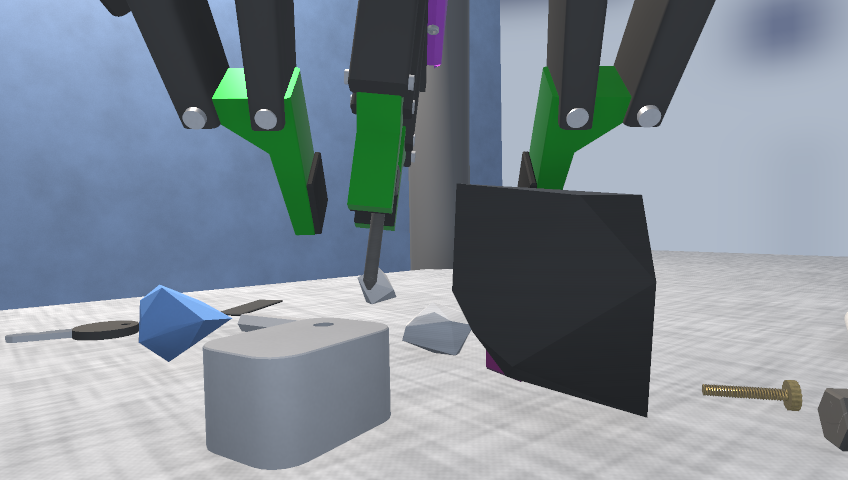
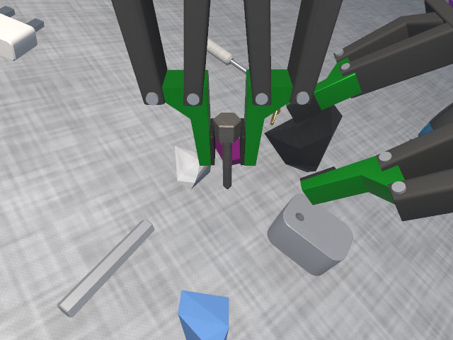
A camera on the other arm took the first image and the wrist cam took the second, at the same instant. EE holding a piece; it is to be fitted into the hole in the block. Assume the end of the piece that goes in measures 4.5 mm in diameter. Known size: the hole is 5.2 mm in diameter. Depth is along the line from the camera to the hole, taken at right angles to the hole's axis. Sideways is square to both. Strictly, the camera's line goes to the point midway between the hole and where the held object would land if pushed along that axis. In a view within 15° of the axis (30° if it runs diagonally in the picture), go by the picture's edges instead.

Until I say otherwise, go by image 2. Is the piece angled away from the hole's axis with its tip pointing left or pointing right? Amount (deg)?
19 degrees right

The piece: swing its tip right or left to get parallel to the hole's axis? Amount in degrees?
19 degrees left

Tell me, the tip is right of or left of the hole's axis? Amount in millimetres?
40 mm left

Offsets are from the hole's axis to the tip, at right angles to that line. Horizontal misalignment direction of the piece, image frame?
left

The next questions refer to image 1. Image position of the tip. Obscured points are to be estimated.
(368, 289)

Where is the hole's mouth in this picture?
(323, 324)

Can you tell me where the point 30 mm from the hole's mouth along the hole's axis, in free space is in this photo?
(320, 203)

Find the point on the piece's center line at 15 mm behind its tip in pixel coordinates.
(374, 245)

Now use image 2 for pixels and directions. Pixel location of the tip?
(227, 188)

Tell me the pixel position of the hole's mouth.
(299, 216)

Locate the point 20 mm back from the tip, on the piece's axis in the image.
(227, 159)

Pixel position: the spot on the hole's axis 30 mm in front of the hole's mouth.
(329, 185)

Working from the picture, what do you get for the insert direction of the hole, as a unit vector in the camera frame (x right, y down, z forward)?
[-0.30, 0.61, 0.73]

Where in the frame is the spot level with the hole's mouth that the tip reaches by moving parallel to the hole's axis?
(225, 191)

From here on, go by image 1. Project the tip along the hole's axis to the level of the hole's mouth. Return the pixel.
(369, 299)
